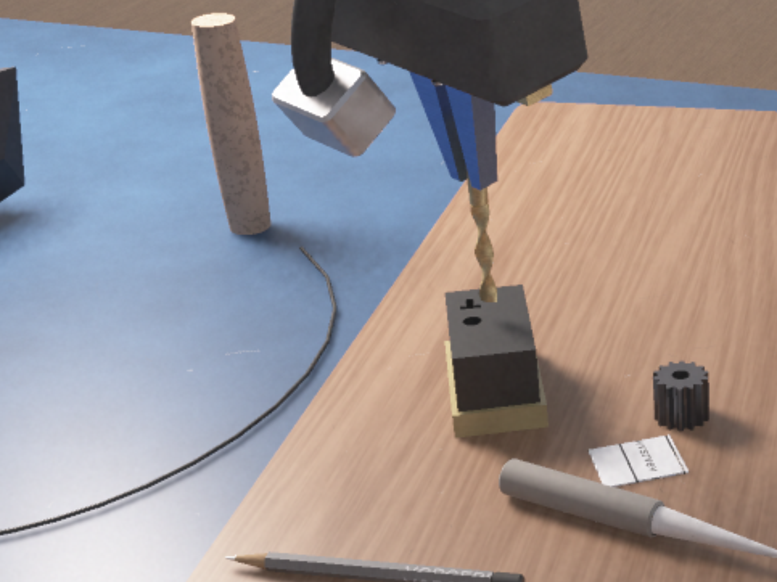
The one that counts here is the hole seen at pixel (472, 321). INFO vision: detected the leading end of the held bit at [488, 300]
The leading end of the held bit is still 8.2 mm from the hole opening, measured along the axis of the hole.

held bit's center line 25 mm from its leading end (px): [483, 246]
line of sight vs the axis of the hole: 61.6 degrees
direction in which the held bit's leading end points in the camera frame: [0.00, 0.87, 0.49]
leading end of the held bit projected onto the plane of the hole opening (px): [490, 317]
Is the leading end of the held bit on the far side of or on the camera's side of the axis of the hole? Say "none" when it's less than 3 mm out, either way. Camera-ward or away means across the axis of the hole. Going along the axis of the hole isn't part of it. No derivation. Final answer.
none
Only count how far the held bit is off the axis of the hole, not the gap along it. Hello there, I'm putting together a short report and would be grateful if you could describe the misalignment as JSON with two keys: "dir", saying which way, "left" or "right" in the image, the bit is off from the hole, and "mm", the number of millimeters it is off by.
{"dir": "right", "mm": 8}
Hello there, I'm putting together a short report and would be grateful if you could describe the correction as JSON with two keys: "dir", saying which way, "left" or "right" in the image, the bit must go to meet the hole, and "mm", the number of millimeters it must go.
{"dir": "left", "mm": 8}
